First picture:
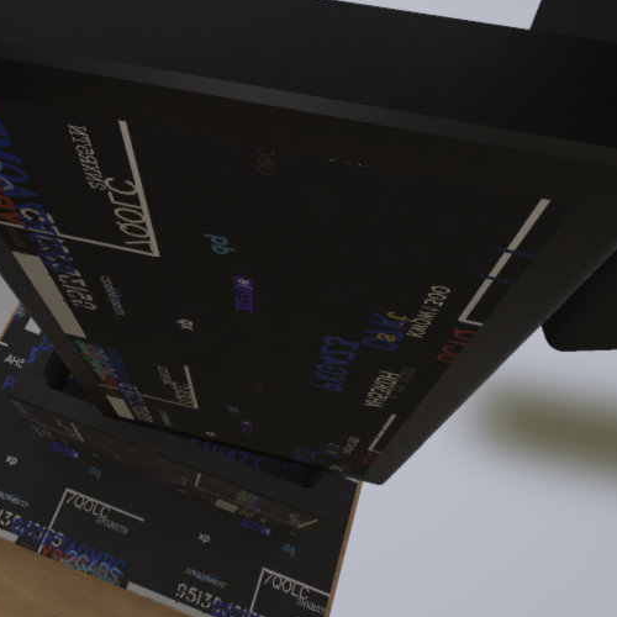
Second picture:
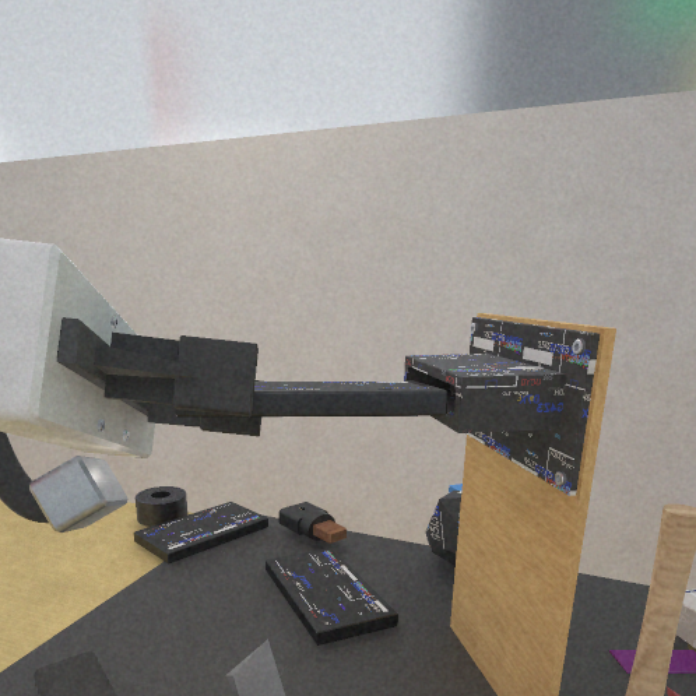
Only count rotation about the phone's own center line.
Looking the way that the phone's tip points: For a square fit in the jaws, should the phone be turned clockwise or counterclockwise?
counterclockwise
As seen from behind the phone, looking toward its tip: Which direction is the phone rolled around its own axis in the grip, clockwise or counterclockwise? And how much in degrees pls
clockwise, 16 degrees
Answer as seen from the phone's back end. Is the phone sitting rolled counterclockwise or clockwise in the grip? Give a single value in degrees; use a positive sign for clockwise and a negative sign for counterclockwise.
16
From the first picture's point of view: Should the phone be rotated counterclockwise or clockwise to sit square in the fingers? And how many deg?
counterclockwise, 16 degrees
